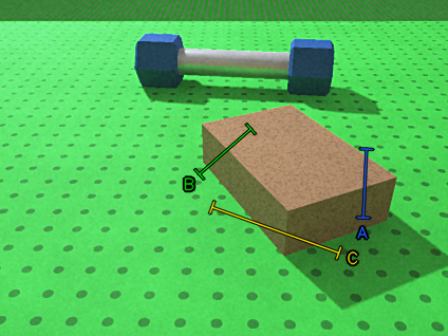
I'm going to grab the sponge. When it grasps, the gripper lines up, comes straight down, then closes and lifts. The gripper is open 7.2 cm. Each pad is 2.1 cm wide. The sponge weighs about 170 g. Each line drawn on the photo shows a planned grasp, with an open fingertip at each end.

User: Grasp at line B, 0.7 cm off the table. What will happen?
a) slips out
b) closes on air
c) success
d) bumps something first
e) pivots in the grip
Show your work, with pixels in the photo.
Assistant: Open fingertips: (199, 174) and (250, 129)
Way in: clear.
The fingers overlap it by 2.2 cm from their tips.
They meet a corner or a slope.
That's too steep for friction to hold.
Answer: a
